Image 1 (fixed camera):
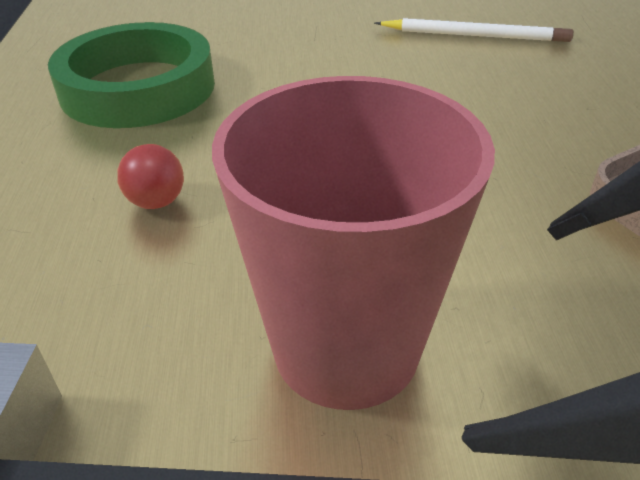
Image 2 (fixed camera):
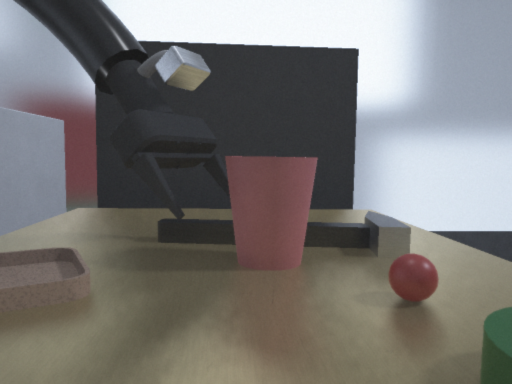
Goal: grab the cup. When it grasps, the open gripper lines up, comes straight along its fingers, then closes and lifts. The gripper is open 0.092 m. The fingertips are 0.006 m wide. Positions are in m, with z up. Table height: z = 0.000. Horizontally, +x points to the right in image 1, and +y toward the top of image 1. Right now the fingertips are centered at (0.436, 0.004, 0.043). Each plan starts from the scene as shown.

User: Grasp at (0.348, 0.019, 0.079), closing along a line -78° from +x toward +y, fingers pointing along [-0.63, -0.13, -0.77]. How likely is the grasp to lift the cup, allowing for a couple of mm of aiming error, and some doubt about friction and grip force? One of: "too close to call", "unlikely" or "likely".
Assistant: too close to call

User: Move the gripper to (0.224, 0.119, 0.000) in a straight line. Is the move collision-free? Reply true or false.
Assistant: false

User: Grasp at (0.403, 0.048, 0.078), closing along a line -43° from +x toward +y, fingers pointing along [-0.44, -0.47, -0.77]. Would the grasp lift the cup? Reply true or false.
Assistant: false

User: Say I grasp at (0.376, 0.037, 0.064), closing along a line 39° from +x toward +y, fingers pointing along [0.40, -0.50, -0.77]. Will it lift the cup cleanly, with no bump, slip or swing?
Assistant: Yes

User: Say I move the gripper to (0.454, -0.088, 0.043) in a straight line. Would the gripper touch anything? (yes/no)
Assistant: no

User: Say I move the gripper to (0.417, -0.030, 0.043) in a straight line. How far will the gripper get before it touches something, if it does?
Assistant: All the way

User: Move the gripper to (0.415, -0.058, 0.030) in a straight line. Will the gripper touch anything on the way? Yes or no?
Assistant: No
